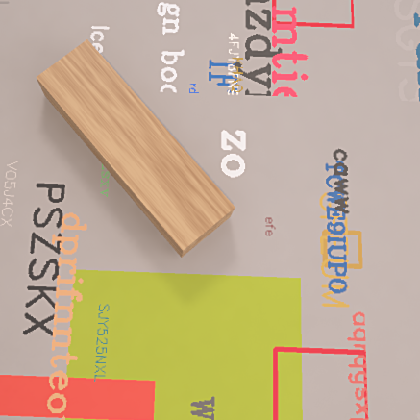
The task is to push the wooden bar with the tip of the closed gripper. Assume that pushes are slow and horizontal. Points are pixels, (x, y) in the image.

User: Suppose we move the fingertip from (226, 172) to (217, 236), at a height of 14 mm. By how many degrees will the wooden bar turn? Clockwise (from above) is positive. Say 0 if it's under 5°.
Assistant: 14
